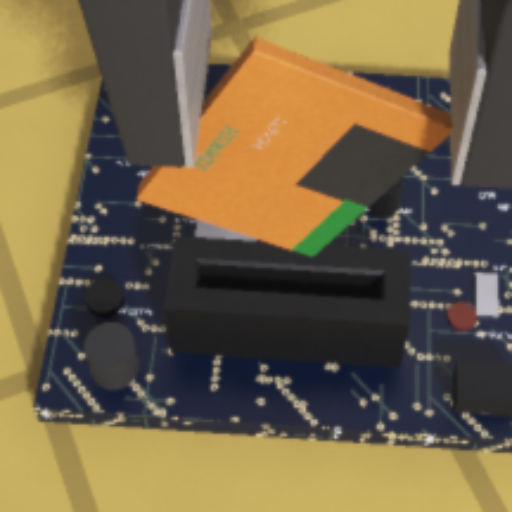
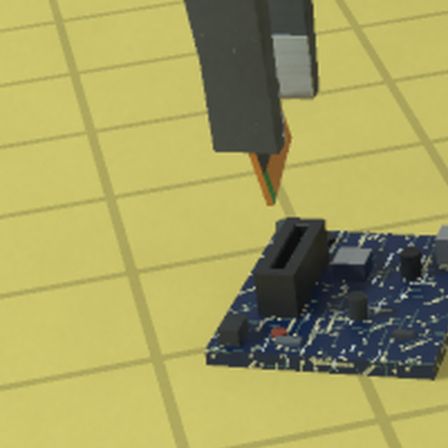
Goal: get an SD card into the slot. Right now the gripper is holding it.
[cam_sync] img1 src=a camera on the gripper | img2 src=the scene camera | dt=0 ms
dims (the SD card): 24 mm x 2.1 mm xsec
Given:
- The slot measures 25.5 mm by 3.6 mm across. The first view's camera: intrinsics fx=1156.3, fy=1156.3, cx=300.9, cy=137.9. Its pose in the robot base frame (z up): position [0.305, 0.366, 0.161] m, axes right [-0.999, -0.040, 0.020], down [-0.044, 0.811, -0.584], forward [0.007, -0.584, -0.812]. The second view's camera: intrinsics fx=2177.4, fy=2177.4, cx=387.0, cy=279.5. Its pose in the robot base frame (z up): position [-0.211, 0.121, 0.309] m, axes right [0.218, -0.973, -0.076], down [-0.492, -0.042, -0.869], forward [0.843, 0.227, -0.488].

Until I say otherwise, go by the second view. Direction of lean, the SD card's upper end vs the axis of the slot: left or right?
left

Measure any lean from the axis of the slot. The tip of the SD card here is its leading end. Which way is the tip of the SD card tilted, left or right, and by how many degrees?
Right, 8 degrees

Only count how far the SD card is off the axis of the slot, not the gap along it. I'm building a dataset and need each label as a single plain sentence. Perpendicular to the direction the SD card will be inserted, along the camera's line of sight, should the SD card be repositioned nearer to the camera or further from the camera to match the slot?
It should be repositioned nearer to the camera.

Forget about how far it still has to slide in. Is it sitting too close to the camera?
No

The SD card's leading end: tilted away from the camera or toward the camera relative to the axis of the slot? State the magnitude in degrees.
away, 26°

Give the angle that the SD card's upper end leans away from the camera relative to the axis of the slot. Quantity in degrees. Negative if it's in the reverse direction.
-26
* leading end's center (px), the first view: (227, 222)
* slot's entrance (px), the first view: (289, 279)
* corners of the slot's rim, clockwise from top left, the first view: (199, 261), (381, 273), (380, 296), (196, 284)
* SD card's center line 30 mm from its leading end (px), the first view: (348, 94)
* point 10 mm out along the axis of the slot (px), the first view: (290, 242)
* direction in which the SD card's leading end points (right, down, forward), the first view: [-0.47, 0.50, 0.73]
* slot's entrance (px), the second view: (290, 245)
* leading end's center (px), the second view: (279, 171)
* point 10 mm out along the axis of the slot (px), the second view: (286, 214)
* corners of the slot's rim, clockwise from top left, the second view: (296, 224), (308, 224), (283, 268), (271, 267)
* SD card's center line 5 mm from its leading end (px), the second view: (276, 161)
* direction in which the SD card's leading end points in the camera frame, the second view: [0.17, 0.55, 0.82]
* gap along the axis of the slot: 19 mm
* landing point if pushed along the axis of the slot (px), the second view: (286, 232)
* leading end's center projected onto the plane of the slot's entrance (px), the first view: (231, 296)
